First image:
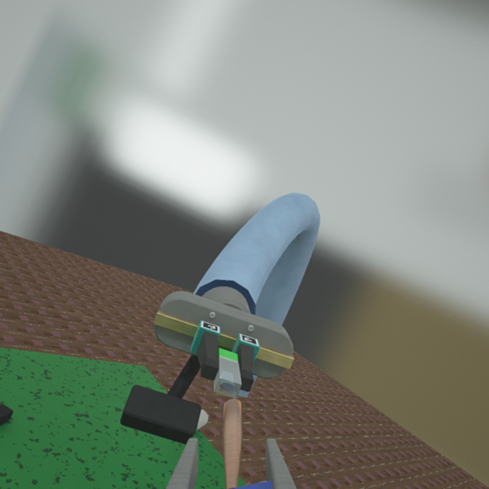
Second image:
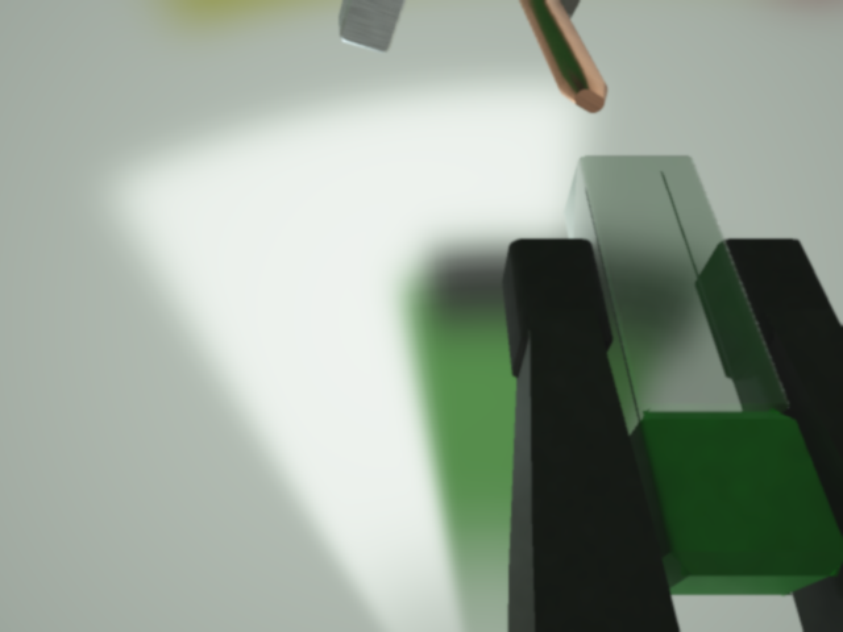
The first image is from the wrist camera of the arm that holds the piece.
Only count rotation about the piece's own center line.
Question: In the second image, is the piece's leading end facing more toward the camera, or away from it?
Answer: Toward

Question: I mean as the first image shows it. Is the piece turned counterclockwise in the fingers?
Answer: Yes

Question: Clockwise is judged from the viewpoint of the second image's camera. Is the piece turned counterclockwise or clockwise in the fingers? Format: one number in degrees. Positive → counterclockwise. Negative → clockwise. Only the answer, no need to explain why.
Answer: -12
